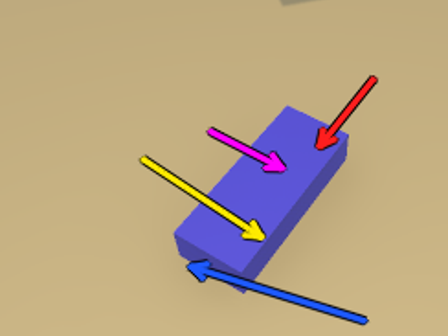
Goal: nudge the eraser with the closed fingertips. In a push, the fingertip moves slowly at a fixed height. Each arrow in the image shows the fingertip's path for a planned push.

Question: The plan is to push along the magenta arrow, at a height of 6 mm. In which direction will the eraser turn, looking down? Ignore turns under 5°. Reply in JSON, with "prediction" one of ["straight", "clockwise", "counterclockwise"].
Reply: {"prediction": "clockwise"}
